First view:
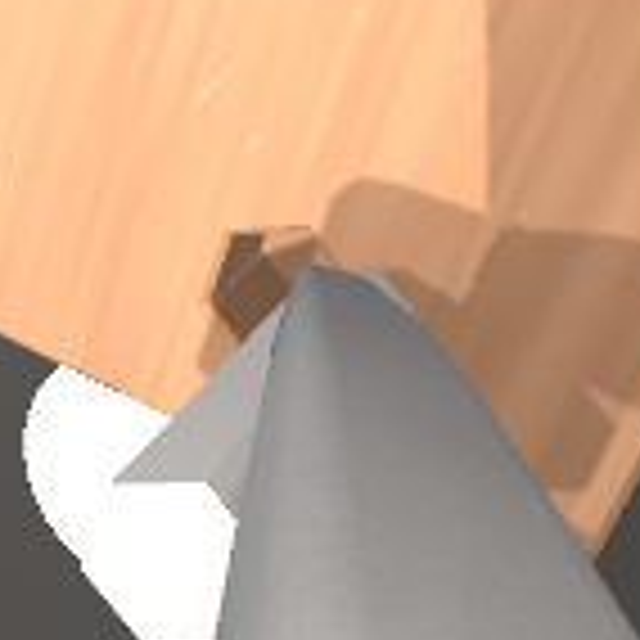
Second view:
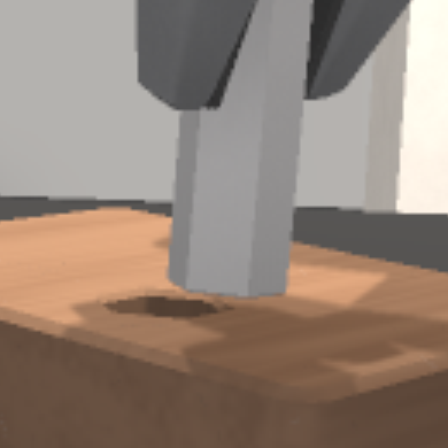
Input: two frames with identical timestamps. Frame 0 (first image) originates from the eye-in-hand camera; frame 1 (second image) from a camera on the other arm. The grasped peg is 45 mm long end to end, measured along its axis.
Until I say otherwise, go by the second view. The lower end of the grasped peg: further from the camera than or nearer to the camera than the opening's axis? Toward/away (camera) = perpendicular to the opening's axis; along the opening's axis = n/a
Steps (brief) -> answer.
The second view: tip at [226, 287], opening at [163, 302]
The first view: tip at [354, 337], opening at [279, 302]
Let g be the gap along the axis, d the offset away from the second view's camera, and s the offset to the right in the second view
s ≈ 7.1 mm
In the second view it looks 2.0 mm out along the axis: 0.98 g + 0.22 d = 2.0
In the first view it looks 7.1 mm across the axis (right is positive): -0.87 d + 0.5 s = 7.1
Solving: g = 3.0 mm, d = -4.1 mm
=> nearer

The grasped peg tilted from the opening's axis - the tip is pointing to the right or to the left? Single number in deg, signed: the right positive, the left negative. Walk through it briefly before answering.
Tip at [226, 287]
20 mm back along its center line: [241, 112]
If it were straight, that would be at [234, 113]
The difference has a component of 6.6 px to the right
At about 8.91 px/mm, that's 6.6 / 8.91 = 0.7 mm
Its rear end leans asin(0.7 / 20) = 2° that way, so its tip points to the left
=> -2

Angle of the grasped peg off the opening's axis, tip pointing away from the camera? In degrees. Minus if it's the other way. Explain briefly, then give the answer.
If it were straight, the grasped peg would be seen about 78° from end-on
It's seen about 81° from end-on
Its rear end leans 81 - 78 = 3° further from the camera, so its tip points nearer to the camera
=> -3
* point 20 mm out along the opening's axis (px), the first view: [200, 394]
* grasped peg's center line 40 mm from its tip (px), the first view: [196, 537]
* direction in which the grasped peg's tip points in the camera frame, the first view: [0.30, -0.37, 0.88]
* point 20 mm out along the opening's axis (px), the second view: [170, 132]
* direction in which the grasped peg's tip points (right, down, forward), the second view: [-0.08, 0.98, 0.15]
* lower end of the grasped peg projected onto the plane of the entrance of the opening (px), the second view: [224, 313]
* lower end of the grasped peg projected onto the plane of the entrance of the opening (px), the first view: [364, 324]

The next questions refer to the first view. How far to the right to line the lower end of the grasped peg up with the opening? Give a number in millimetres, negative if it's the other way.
-8.2

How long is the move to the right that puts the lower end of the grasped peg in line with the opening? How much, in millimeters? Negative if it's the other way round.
-8.2
